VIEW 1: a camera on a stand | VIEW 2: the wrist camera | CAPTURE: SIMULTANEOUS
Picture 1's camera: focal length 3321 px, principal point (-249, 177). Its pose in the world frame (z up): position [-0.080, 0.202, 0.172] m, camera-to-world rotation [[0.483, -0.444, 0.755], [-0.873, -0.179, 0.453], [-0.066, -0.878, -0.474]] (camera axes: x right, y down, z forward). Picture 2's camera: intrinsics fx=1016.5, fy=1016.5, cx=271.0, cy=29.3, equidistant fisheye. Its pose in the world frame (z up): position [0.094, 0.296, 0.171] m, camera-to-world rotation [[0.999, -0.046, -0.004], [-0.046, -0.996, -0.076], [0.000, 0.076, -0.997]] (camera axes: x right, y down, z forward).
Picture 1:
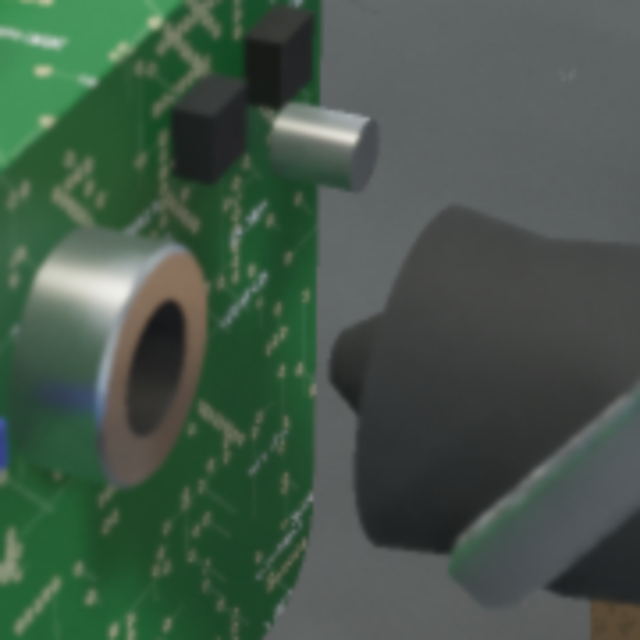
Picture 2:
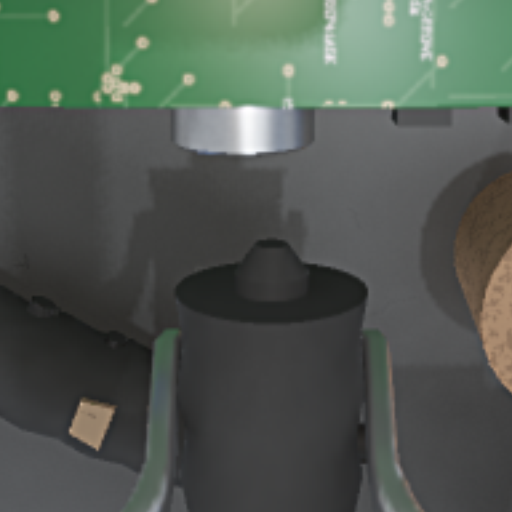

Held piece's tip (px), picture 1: (340, 356)
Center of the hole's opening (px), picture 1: (156, 368)
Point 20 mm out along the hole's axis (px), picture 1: (450, 441)
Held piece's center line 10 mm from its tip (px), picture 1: (490, 393)
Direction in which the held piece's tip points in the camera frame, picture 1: [-0.85, -0.20, 0.49]
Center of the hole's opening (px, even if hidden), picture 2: (243, 142)
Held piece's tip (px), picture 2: (271, 243)
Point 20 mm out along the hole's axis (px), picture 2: (244, 309)
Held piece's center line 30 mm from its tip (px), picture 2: (271, 475)
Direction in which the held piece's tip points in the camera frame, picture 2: [0.00, -1.00, -0.08]
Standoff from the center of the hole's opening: 11.3 mm
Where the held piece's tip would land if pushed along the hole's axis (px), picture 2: (271, 145)
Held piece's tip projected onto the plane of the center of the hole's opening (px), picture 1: (177, 317)
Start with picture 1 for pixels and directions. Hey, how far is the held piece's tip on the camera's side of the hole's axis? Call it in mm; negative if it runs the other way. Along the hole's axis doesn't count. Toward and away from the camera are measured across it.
-1.5
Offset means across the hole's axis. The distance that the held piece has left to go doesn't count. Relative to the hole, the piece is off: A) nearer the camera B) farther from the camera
B
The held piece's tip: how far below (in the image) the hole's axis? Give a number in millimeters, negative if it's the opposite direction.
-3.5
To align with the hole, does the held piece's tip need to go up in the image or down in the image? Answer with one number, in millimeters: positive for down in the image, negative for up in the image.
3.5
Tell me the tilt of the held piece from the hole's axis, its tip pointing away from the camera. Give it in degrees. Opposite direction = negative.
0
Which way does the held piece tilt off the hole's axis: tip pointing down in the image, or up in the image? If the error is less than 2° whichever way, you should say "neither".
neither
